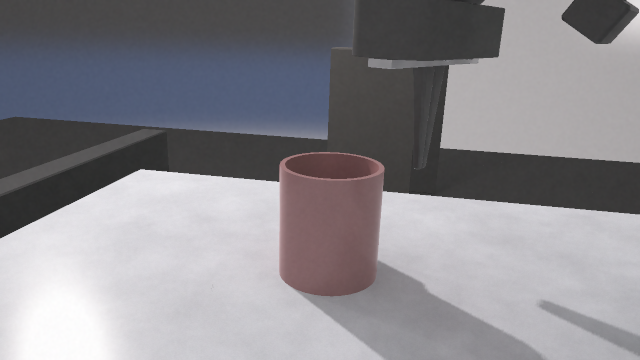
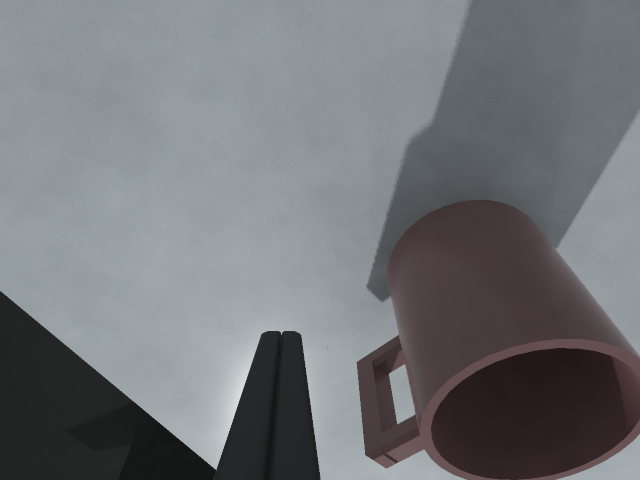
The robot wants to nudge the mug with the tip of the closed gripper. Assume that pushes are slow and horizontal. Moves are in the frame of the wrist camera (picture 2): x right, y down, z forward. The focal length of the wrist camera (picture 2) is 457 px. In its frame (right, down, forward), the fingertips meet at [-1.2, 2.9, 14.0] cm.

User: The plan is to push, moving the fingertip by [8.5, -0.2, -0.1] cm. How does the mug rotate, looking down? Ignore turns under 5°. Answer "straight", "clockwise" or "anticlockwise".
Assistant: clockwise

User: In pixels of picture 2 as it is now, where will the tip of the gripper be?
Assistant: [560, 328]

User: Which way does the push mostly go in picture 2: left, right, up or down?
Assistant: right

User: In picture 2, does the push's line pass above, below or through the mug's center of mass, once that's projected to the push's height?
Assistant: Above it

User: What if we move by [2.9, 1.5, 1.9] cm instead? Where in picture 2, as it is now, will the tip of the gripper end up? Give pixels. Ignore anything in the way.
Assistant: [368, 368]

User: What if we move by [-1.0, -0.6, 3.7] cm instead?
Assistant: [263, 300]

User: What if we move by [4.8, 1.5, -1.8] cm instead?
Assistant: [456, 407]

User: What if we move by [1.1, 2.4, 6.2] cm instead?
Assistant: [319, 361]

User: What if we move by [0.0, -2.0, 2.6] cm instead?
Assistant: [287, 265]

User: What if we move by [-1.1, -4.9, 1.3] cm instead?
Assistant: [252, 179]

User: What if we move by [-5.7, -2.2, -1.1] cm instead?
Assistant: [74, 265]

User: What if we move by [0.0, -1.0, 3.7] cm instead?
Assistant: [289, 289]
